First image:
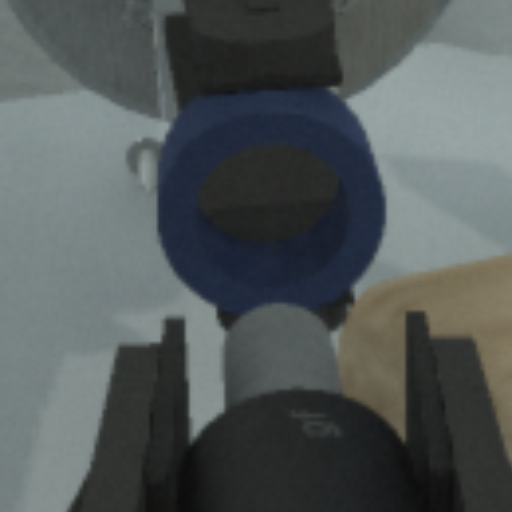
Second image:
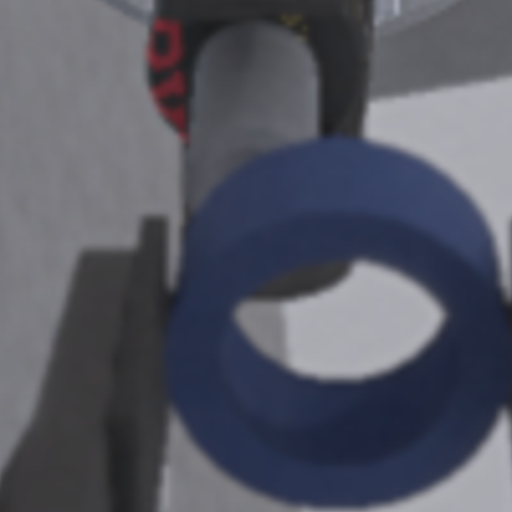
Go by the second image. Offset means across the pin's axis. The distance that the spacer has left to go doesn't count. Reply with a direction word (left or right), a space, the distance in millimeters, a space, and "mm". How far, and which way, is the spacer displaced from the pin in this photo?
right 5.5 mm
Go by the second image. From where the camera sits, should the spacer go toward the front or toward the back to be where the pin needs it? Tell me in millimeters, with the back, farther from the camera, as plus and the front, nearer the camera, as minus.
+0.7 mm
